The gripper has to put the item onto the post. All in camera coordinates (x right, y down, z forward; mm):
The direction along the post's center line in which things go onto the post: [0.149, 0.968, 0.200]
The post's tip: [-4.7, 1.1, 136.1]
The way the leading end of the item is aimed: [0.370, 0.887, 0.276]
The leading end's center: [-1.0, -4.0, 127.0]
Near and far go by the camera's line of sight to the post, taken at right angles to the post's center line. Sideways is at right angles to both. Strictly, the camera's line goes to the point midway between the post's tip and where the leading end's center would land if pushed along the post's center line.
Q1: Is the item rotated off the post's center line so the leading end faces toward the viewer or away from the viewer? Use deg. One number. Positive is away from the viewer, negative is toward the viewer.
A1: +5
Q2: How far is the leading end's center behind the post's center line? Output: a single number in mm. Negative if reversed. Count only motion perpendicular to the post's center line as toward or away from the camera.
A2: -8.1
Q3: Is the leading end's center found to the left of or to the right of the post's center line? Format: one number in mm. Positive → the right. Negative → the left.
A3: +4.3
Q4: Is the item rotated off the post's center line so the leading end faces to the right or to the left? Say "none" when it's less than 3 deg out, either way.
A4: Right
